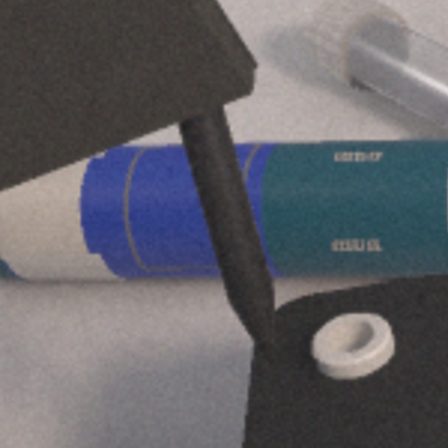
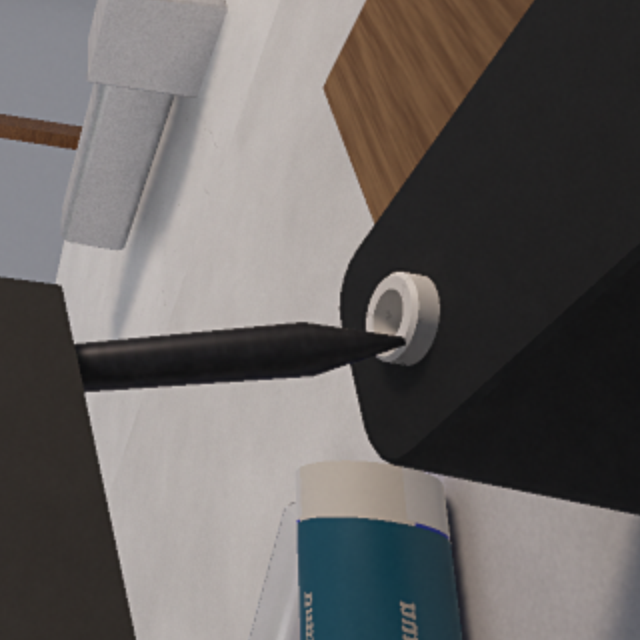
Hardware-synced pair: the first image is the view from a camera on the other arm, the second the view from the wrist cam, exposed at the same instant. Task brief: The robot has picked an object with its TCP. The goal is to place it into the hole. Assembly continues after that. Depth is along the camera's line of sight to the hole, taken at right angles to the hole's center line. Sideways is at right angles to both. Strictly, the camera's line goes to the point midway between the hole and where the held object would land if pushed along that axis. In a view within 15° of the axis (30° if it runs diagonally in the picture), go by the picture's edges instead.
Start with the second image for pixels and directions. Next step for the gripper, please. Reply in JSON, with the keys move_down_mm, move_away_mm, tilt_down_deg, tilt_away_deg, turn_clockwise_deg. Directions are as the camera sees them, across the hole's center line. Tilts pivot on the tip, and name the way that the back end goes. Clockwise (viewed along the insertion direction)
{"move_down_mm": -2.0, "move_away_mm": 9.2, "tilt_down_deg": -18, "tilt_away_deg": -17, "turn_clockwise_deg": 0}

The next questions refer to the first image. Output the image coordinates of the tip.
x=270, y=361

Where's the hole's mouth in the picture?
x=350, y=336

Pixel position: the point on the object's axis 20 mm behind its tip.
x=218, y=178

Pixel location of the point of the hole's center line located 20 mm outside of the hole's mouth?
x=302, y=188

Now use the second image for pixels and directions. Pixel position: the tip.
x=404, y=341

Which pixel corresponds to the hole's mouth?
x=387, y=315

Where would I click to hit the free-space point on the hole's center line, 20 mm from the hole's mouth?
x=174, y=277

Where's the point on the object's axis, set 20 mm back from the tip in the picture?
x=157, y=361

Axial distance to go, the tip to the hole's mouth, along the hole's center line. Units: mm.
2.8 mm

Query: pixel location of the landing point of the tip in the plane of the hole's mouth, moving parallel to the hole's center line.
x=439, y=347

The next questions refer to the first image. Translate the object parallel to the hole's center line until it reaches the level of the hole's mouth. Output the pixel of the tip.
x=277, y=380
